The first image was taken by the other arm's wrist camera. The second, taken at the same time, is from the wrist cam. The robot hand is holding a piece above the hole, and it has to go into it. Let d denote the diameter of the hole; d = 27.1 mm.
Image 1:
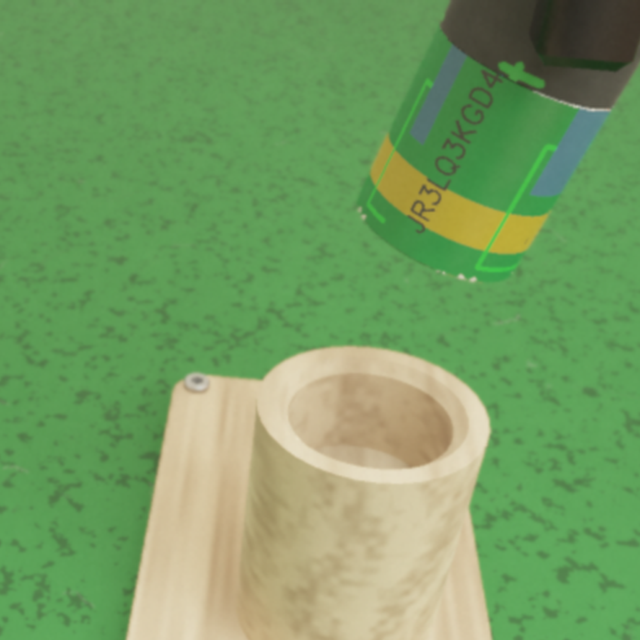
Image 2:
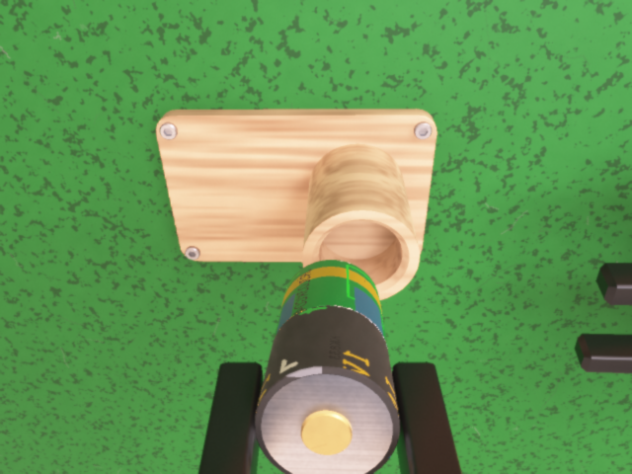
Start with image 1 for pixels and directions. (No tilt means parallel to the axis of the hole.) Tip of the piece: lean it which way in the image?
Right
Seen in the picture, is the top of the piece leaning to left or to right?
right
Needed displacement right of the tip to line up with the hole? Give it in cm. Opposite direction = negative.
-0.40
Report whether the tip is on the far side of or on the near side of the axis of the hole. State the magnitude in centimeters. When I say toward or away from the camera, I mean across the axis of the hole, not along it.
0.98 cm to the far side
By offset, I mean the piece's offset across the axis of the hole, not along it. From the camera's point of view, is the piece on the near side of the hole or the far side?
The far side.
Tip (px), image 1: (434, 235)
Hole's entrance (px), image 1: (372, 409)
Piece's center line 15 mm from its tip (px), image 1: (483, 143)
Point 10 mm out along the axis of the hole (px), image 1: (382, 357)
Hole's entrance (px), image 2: (360, 259)
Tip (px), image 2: (331, 303)
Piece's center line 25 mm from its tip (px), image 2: (329, 353)
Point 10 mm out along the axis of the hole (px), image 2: (361, 280)
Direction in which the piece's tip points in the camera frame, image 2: [0.05, -0.33, 0.94]
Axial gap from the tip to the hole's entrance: 2.67 cm
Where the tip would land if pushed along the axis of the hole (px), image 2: (332, 245)
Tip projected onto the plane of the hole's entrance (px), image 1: (403, 381)
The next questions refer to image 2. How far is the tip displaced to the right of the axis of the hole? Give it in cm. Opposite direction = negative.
-0.88
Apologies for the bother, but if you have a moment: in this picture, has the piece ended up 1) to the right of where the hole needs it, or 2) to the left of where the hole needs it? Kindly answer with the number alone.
2
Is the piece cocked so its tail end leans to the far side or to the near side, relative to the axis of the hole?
Near side
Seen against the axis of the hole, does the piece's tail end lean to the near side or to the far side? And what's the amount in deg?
16° to the near side
